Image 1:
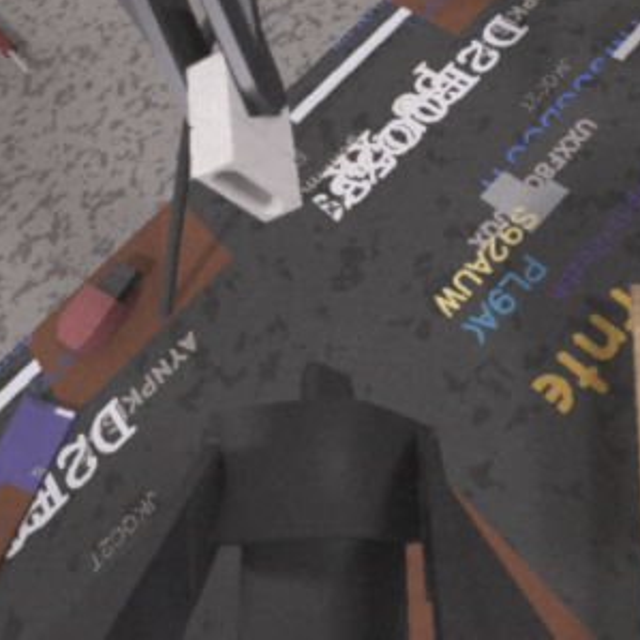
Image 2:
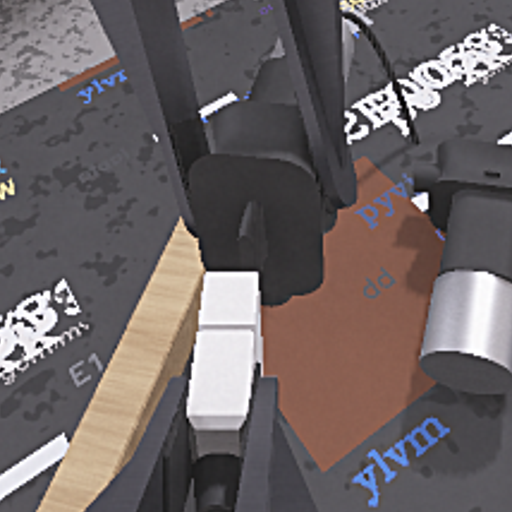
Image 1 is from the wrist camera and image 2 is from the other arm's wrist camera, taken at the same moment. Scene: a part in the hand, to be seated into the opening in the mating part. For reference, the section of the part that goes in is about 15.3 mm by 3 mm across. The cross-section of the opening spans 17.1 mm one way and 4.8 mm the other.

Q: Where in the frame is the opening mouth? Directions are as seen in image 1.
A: (250, 193)
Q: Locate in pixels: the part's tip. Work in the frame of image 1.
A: (328, 370)
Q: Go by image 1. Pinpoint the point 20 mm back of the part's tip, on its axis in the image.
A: (326, 504)
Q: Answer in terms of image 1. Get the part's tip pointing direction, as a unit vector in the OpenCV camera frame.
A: [-0.03, -0.87, 0.50]
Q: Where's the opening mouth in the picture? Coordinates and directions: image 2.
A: (235, 315)
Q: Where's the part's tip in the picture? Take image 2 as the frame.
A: (247, 260)
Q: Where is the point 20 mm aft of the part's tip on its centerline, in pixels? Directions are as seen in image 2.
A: (270, 188)
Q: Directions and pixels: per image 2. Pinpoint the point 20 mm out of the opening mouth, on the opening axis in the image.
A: (244, 220)
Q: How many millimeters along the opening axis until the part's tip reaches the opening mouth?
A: 27 mm
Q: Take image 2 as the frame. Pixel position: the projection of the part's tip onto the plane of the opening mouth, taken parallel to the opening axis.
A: (236, 385)
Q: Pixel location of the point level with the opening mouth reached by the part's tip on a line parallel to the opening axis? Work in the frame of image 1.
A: (308, 229)
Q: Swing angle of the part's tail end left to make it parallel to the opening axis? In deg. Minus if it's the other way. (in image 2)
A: 10
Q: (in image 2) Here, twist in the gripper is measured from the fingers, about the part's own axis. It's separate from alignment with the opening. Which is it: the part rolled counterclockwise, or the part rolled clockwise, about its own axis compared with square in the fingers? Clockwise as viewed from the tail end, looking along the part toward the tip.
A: counterclockwise
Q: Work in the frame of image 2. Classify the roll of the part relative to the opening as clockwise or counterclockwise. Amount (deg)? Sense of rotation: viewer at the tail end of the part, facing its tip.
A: 3° clockwise
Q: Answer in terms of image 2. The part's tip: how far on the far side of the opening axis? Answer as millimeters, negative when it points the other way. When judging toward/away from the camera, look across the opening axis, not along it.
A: 18
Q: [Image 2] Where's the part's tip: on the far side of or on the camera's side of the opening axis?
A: far side
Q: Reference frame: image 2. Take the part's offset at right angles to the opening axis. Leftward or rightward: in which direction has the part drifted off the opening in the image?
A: Rightward
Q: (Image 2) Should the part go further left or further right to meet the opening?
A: left
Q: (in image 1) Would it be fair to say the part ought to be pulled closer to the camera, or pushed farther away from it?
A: pulled
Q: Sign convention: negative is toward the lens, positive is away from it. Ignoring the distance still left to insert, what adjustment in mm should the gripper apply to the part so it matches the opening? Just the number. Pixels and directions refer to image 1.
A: -15
